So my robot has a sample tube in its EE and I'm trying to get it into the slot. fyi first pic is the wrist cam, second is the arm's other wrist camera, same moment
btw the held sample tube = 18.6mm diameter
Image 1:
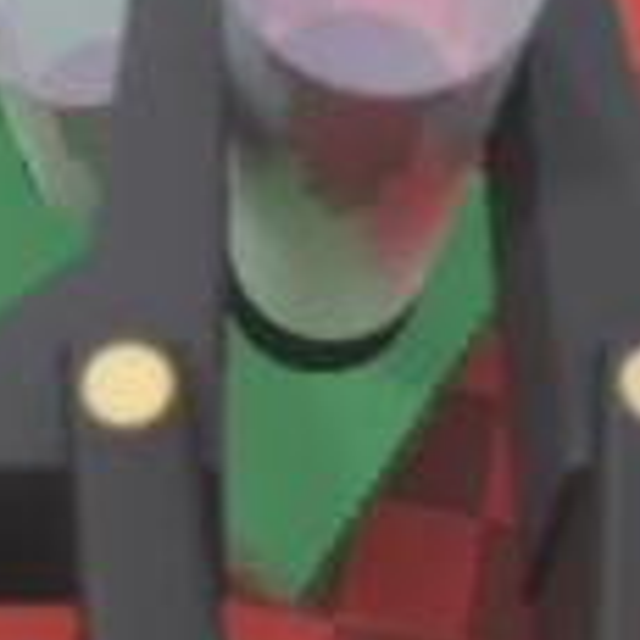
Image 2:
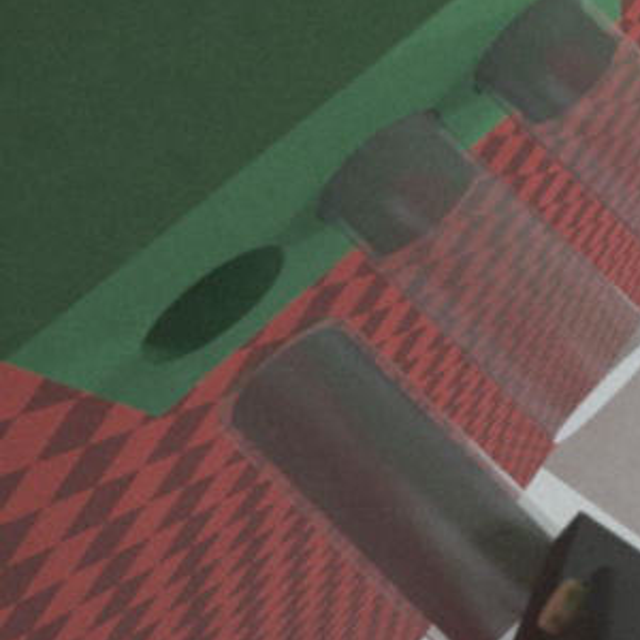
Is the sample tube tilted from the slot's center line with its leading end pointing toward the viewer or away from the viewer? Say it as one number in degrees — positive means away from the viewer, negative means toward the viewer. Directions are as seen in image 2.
0

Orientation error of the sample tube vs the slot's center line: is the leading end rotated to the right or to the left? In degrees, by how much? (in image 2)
0 degrees

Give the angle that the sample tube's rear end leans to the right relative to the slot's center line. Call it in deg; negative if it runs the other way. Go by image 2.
0

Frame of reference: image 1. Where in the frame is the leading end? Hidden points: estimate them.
(330, 243)

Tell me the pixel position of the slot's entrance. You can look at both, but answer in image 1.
(321, 276)

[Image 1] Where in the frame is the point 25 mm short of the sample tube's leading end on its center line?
(343, 172)

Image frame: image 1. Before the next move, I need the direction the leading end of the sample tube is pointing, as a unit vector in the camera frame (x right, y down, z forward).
[0.00, 0.30, 0.96]

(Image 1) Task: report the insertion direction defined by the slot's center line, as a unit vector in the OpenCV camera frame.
[0.00, 0.29, 0.96]

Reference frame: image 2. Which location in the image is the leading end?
(279, 367)

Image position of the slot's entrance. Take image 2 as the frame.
(215, 305)

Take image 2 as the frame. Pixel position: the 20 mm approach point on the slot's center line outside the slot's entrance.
(330, 419)

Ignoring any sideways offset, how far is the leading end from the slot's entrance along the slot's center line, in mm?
10.8 mm

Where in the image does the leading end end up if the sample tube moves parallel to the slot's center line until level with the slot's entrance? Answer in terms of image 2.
(218, 306)

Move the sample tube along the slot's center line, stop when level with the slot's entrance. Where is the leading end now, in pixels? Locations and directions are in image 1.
(325, 268)

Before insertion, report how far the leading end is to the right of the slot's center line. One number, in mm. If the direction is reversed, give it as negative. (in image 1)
0.5

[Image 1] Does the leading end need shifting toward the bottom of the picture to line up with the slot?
Yes

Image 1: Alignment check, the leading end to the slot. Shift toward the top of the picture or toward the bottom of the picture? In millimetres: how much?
0.8 mm down
